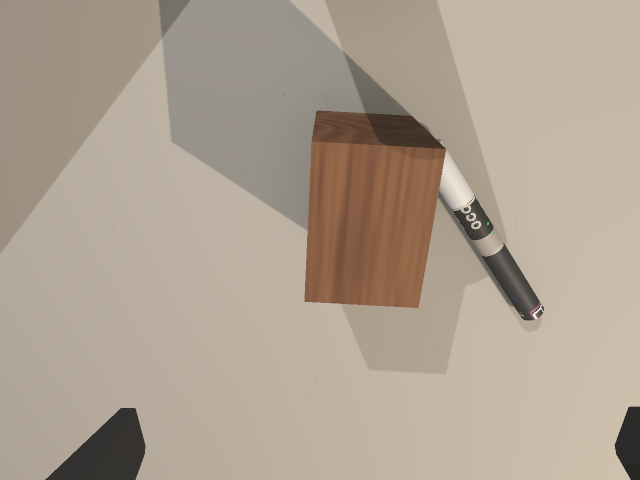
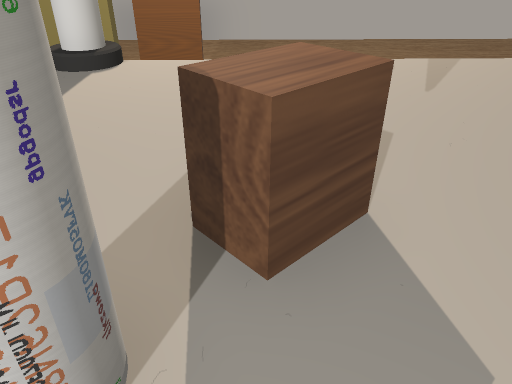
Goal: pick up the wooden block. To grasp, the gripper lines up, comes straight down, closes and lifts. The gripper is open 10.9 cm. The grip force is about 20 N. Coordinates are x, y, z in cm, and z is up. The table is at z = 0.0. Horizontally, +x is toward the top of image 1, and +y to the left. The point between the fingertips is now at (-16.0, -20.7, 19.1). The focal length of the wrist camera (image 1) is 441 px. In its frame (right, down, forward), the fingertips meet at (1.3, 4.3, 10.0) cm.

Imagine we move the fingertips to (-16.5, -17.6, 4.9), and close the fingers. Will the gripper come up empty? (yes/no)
yes
